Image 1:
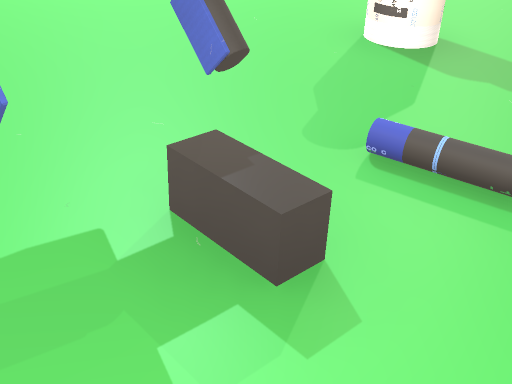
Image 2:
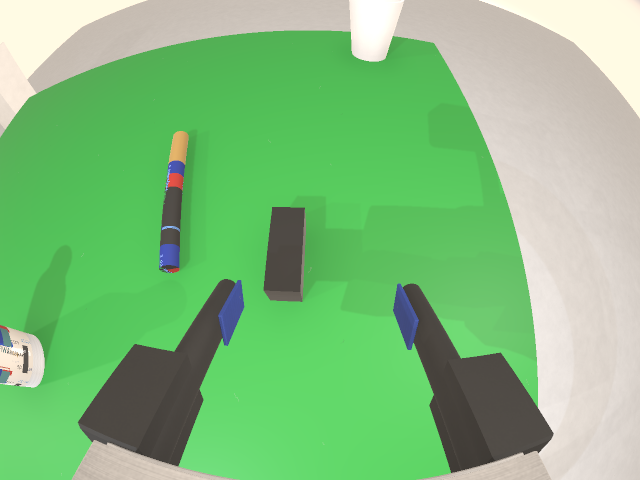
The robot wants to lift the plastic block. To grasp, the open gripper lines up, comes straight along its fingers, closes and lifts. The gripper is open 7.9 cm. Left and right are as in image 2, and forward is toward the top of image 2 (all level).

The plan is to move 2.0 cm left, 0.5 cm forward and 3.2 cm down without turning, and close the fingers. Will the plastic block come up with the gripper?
Yes.

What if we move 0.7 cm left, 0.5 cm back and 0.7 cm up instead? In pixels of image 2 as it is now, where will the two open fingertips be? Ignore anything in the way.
(225, 299) and (385, 304)

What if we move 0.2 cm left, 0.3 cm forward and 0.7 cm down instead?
(243, 291) and (388, 295)
